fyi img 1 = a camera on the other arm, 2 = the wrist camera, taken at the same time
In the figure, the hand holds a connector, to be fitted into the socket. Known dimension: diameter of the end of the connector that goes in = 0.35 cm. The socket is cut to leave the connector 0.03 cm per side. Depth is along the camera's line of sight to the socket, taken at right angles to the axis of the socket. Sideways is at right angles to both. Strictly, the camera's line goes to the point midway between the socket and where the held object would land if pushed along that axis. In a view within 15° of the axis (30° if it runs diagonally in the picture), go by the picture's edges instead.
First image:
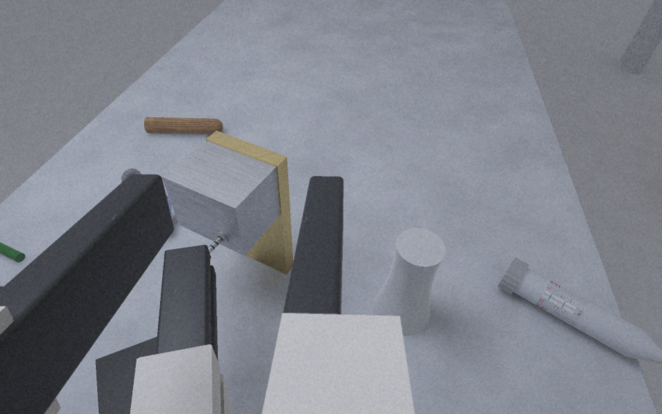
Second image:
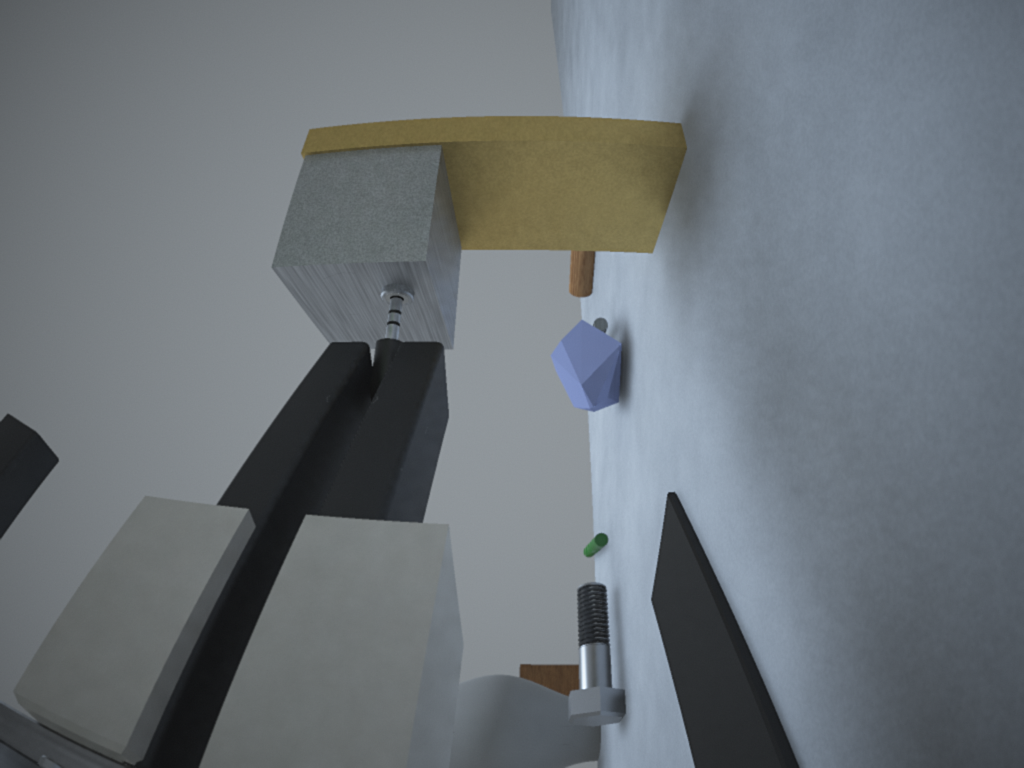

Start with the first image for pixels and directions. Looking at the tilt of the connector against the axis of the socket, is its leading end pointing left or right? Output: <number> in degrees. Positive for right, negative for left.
0.0
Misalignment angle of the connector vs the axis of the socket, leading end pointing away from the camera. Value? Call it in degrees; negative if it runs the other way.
0.0
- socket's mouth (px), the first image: (220, 238)
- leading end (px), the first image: (220, 238)
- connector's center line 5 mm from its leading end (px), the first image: (215, 244)
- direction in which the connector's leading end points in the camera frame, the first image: [0.46, -0.62, 0.63]
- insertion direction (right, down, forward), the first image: [0.46, -0.62, 0.63]
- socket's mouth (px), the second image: (397, 298)
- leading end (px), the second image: (396, 299)
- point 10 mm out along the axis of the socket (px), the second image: (392, 330)
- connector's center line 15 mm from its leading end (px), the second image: (390, 348)
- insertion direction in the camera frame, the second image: [0.03, -0.94, 0.35]
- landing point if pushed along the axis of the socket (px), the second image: (396, 298)
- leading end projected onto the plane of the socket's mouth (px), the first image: (220, 238)
